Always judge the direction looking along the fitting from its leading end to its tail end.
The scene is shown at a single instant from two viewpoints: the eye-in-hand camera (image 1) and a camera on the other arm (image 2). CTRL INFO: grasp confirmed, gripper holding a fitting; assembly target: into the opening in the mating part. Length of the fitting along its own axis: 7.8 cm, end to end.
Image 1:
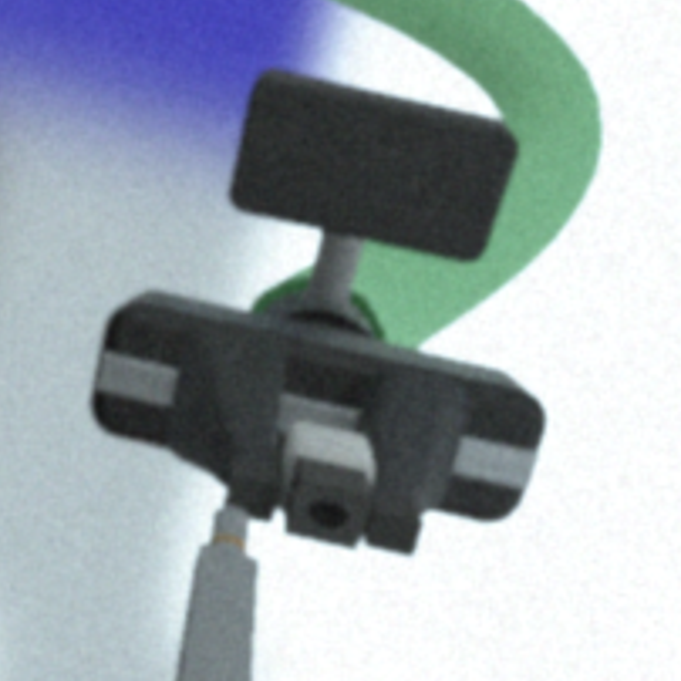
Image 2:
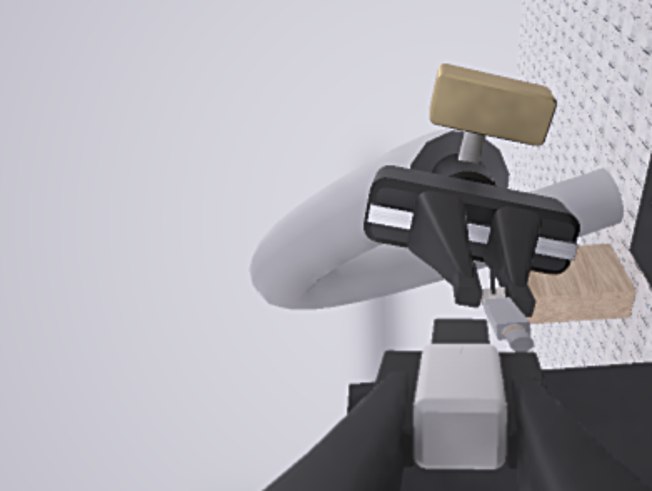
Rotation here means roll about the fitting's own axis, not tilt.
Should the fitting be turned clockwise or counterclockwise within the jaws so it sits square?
clockwise
